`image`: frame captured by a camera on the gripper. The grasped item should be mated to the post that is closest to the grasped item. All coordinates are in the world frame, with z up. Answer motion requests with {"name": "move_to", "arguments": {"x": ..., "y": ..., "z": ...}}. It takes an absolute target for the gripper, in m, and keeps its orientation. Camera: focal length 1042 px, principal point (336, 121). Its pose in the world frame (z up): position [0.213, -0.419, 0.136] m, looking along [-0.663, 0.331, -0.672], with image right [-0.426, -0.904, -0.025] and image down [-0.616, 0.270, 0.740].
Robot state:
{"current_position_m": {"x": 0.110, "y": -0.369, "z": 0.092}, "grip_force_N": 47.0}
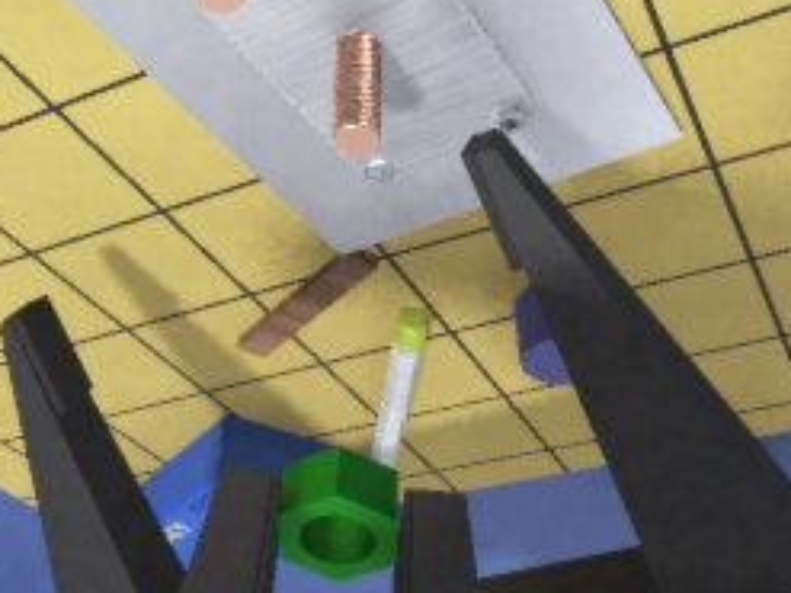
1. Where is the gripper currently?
{"x": 0.110, "y": -0.369, "z": 0.092}
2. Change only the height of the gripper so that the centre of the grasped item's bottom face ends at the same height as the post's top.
{"name": "move_to", "arguments": {"x": 0.110, "y": -0.369, "z": 0.033}}
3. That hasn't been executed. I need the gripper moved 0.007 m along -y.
{"name": "move_to", "arguments": {"x": 0.110, "y": -0.376, "z": 0.092}}
